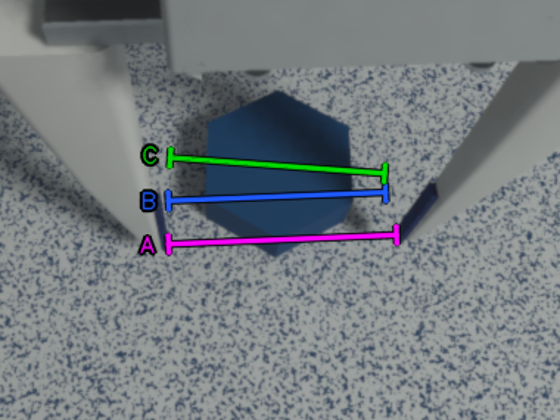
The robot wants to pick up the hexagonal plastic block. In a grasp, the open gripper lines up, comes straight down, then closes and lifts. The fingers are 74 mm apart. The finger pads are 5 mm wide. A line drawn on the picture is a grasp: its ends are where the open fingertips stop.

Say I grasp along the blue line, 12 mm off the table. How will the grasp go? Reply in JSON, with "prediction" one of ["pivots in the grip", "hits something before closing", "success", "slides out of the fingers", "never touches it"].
{"prediction": "success"}
